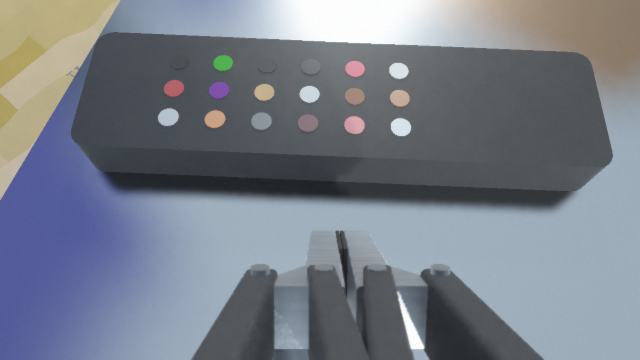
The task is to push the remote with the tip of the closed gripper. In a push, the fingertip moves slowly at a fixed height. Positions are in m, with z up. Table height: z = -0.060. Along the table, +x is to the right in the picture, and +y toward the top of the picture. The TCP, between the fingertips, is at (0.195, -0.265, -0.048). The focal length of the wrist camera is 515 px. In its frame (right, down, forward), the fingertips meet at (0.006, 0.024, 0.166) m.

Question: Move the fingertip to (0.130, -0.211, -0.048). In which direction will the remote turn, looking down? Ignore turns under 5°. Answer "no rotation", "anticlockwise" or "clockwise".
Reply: clockwise
